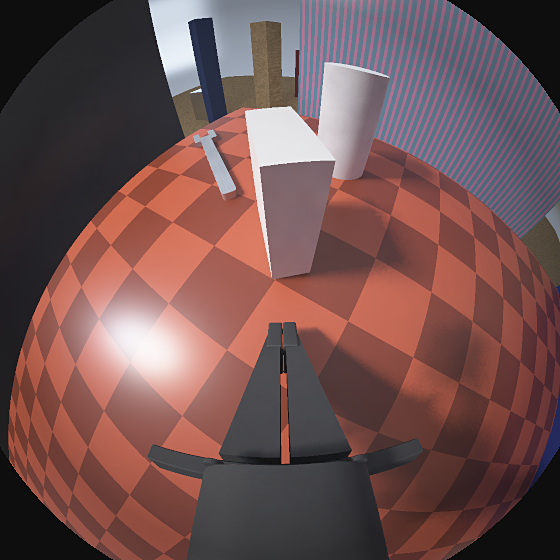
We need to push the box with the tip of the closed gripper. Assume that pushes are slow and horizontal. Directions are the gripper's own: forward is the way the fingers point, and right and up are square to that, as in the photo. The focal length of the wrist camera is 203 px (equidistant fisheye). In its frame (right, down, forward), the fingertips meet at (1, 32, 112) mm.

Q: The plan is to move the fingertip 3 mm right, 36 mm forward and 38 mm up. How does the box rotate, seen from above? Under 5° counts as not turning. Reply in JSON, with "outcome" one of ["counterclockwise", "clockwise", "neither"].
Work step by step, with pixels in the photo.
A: The push goes from (282, 336) to (285, 255).
In the photo, it goes mostly up.
The center of mass is at (280, 194). Projected to the push's height, it's at (281, 228).
The push's line passes through the center of mass.
Pushing up, through the center of mass, slides it with almost no turn.
Answer: {"outcome": "neither"}
